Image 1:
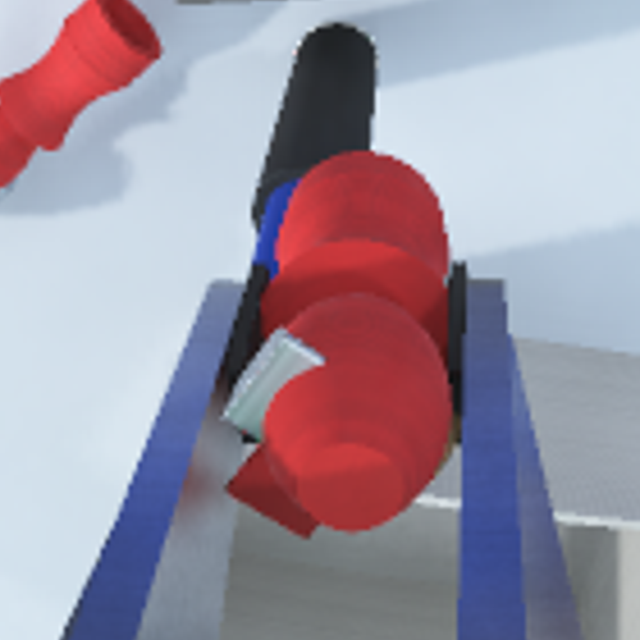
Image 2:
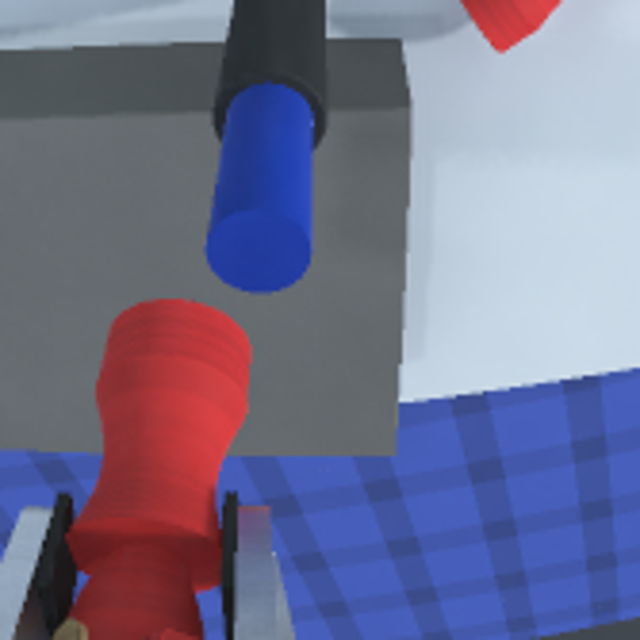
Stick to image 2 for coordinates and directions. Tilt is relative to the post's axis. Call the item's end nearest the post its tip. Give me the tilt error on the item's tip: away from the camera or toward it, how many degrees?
Toward the camera, 7°
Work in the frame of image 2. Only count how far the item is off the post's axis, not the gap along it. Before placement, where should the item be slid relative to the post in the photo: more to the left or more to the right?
It should be slid more to the right.
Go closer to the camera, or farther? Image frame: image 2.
Closer.
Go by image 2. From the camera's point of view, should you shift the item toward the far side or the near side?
The near side
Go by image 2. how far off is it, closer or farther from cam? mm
farther, 19.6 mm
